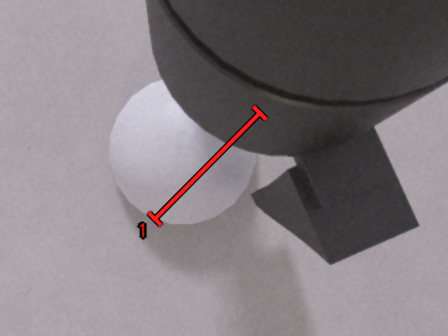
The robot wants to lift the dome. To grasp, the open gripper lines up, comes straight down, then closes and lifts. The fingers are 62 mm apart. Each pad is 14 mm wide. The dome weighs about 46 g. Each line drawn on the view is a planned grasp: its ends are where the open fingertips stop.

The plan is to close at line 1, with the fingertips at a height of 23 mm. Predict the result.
It slips out of the fingers as they lift.
